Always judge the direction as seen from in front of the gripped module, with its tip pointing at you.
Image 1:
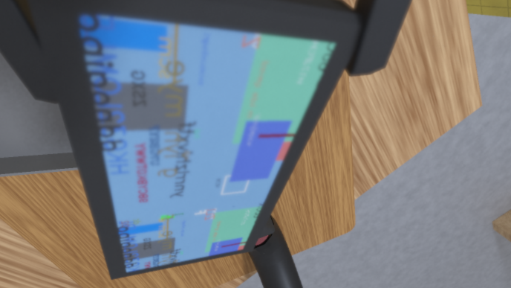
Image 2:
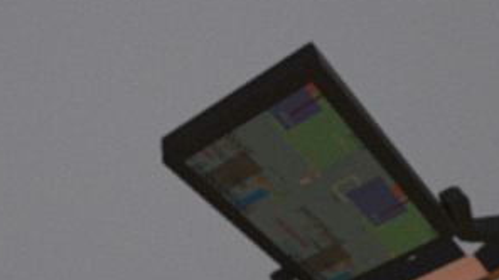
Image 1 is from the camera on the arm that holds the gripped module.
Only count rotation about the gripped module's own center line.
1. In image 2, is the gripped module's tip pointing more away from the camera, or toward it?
toward
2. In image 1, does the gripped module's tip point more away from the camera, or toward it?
away
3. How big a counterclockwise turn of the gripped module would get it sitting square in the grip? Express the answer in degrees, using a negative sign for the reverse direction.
11
